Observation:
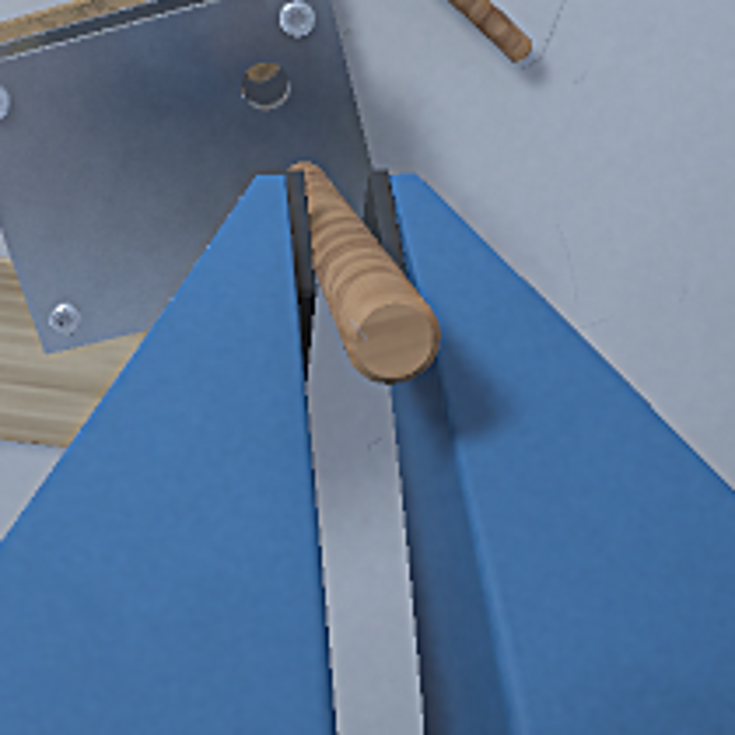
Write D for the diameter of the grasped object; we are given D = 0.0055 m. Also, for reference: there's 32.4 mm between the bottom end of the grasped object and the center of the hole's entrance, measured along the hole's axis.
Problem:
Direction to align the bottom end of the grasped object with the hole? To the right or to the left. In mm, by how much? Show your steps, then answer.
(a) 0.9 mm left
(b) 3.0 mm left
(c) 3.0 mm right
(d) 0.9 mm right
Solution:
Tip at [304, 184], hole at [265, 86]
Gap along the axis ≈ 32.4 mm
Pushed straight in, it lands at [285, 119]
Its miss has a component of 20.2 px to the right
Scale that way ≈ 6.68 px/mm
Offset = 20.2 / 6.68 = 3.0 mm
Answer: b
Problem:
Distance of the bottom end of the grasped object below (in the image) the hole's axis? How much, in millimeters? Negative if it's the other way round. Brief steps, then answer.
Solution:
Tip at [304, 184], hole at [265, 86]
Gap along the axis ≈ 32.4 mm
Pushed straight in, it lands at [285, 119]
Its miss has a component of 33.8 px toward the bottom of the picture
Scale that way ≈ 6.52 px/mm
Offset = 33.8 / 6.52 = 5.2 mm
Answer: 5.2
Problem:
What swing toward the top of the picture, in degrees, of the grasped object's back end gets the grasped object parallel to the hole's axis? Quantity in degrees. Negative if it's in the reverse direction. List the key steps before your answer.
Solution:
Tip at [304, 184]
50 mm back along its center line: [350, 264]
If it were straight, that would be at [357, 372]
The difference has a component of 104.8 px toward the top of the picture
At about 11.65 px/mm, that's 104.8 / 11.65 = 9.0 mm
Its back end leans asin(9.0 / 50) = 10° that way, so its tip points toward the bottom of the picture
Answer: -10
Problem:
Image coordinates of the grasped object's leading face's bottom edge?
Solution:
[303, 202]
